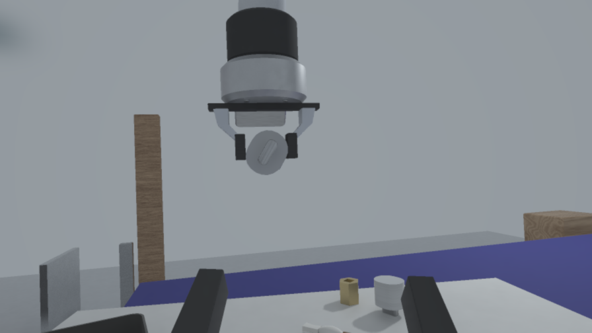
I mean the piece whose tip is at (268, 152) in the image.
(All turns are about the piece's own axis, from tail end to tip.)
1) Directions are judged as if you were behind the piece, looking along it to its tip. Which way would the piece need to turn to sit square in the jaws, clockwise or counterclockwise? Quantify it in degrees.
Clockwise, 31.0°

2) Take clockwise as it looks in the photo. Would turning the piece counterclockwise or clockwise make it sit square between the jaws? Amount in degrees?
Counterclockwise, 31.0°
